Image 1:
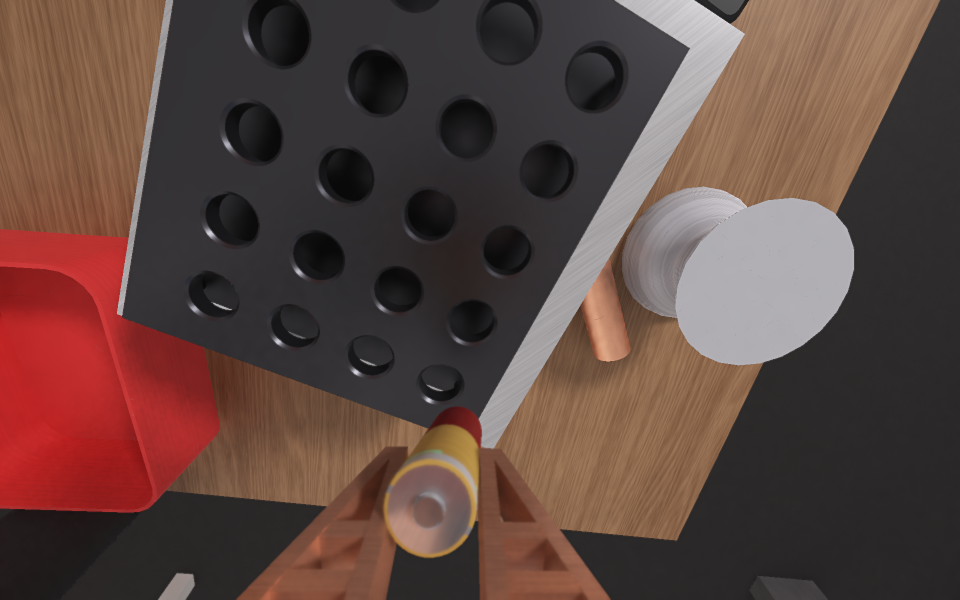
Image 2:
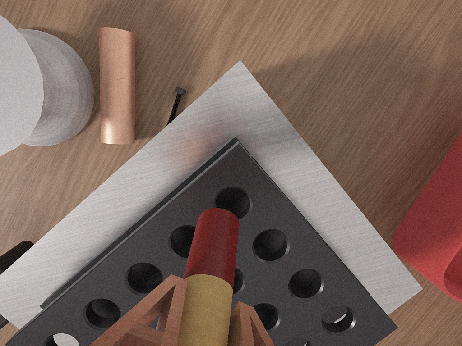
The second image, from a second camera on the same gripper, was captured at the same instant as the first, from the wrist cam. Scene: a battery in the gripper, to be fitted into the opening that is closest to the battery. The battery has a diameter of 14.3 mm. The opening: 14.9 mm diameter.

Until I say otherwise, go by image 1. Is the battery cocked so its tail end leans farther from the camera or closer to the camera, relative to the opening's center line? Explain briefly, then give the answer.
If it were straight, the battery would be seen about 40° from end-on
It's seen about 14° from end-on
Its tail end leans 40 - 14 = 26° closer to the camera, so its leading end points farther from the camera
Answer: closer
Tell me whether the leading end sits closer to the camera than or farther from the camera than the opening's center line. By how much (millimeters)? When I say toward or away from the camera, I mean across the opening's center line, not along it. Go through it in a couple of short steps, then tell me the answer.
Image 1: leading end at [457, 431], opening at [440, 384]
Image 2: leading end at [218, 222], opening at [233, 205]
Let g be the gap along the axis, d the offset away from image 1's camera, and s the offset to the right in image 1
s ≈ 6.5 mm
In image 1 it looks 12.4 mm out along the axis: 0.55 g + 0.83 d - 0.04 s = 12.4
In image 2 it looks 4.8 mm out along the axis: 0.32 g - 0.73 d - 0.6 s = 4.8
Solving: g = 24.7 mm, d = -1.1 mm
Answer: 1.1 mm closer
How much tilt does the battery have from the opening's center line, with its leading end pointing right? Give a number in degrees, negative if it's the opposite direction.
5
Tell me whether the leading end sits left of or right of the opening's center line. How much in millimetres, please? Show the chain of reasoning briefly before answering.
Leading end at [457, 431], opening at [440, 384]
Gap along the axis ≈ 24.5 mm
Pushed straight in, it lands at [459, 383]
Its miss has a component of 18.7 px right
Scale that way ≈ 2.88 px/mm
Offset = 18.7 / 2.88 = 6.5 mm
Answer: 6.5 mm right
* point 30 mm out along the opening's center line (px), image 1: [432, 447]
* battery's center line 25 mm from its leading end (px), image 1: [447, 458]
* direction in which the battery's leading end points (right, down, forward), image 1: [0.02, 0.12, 0.99]
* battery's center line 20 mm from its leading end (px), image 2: [209, 274]
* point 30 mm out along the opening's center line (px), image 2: [238, 234]
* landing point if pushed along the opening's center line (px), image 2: [218, 200]
